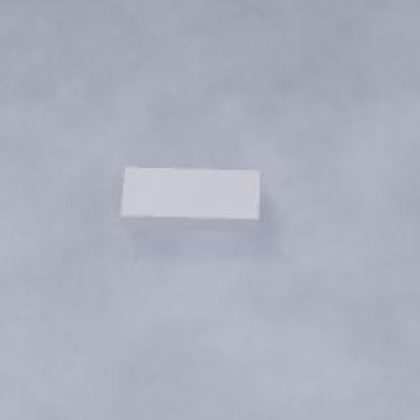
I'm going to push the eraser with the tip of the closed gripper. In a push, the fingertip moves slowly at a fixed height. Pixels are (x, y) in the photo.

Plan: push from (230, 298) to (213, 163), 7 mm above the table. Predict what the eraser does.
It slides, and turns counterclockwise by about 60° (seen from above).
